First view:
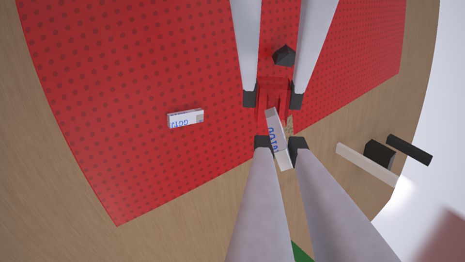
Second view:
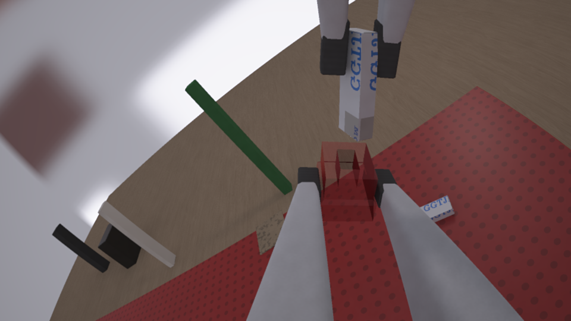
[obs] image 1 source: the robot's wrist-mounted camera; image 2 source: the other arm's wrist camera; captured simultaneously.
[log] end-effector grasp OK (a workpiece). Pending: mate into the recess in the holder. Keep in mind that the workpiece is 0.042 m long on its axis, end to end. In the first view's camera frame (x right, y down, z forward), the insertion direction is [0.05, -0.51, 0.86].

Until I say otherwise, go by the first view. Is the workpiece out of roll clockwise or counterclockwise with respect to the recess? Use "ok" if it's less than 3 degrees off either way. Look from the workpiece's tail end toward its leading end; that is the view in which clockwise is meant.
counterclockwise
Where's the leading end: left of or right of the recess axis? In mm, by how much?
1.6 mm left
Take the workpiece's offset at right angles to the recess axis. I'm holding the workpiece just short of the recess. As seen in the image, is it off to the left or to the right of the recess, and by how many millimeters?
To the left, 1.6 mm
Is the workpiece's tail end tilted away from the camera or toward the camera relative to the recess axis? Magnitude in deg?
5 degrees away
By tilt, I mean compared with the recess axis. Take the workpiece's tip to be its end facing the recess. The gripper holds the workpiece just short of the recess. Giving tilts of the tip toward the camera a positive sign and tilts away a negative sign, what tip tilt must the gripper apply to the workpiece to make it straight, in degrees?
-5°
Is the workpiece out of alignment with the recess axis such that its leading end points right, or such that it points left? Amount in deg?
2 degrees left
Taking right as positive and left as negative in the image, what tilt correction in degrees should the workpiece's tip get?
2°
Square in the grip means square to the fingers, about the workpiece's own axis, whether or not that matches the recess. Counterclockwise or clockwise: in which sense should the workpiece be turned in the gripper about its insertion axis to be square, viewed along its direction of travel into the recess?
Clockwise
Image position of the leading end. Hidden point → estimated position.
[273, 117]
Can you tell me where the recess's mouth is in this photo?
[273, 108]
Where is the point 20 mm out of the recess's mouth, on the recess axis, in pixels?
[276, 122]
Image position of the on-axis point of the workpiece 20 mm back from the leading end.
[277, 135]
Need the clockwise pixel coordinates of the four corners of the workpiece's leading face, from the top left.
[264, 110], [275, 106], [281, 124], [271, 127]
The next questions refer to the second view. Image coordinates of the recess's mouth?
[348, 158]
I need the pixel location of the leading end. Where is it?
[355, 133]
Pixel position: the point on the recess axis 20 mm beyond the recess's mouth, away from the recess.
[353, 117]
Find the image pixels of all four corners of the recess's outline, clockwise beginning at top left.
[337, 149], [354, 149], [360, 169], [340, 169]
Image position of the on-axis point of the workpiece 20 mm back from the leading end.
[357, 86]
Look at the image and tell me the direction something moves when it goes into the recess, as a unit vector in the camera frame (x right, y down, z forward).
[0.00, 0.83, 0.56]
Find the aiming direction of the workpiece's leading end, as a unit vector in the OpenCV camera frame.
[0.05, 0.86, 0.50]
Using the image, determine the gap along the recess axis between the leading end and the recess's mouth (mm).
12.6
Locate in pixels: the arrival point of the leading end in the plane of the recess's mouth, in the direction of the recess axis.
[351, 158]
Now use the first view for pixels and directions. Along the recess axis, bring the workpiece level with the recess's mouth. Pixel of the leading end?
[271, 108]
